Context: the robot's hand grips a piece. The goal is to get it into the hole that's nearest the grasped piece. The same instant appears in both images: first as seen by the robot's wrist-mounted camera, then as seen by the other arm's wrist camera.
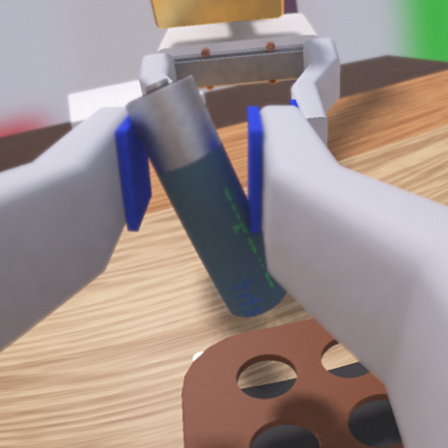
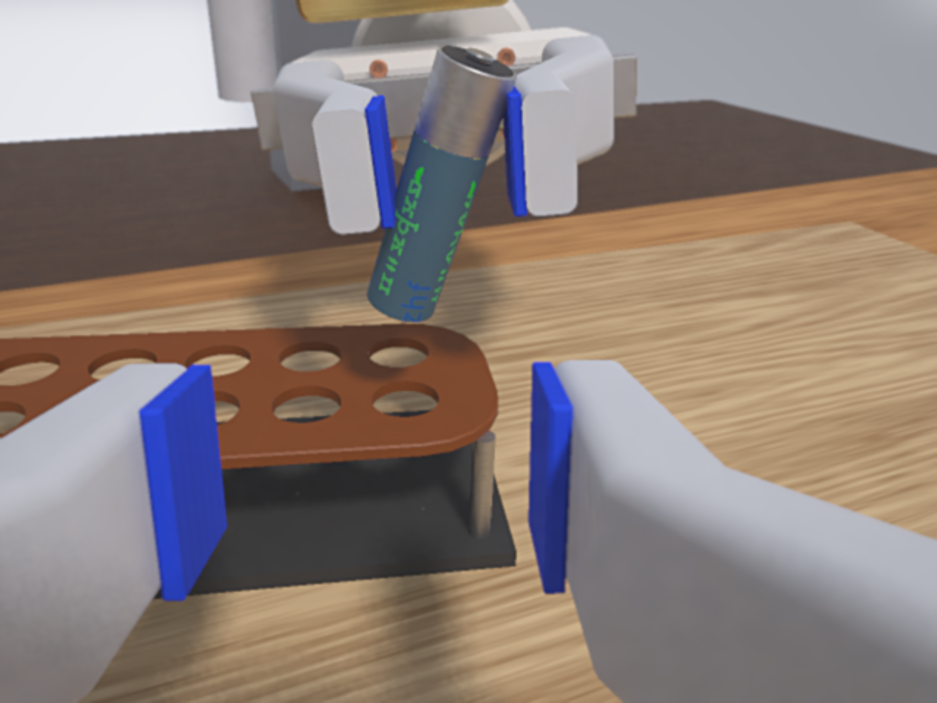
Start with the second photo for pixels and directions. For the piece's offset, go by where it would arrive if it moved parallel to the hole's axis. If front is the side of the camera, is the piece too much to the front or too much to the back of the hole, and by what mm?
Too much to the front, 3 mm.
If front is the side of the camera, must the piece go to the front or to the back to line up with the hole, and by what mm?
To the back, 3 mm.
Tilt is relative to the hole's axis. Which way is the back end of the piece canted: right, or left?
It's canted right.
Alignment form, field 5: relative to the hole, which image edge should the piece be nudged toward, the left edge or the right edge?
Right edge
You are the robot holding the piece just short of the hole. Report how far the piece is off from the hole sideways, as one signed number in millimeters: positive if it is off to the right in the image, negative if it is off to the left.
-1 mm
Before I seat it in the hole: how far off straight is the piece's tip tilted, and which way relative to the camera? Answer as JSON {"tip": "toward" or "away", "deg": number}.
{"tip": "away", "deg": 7}
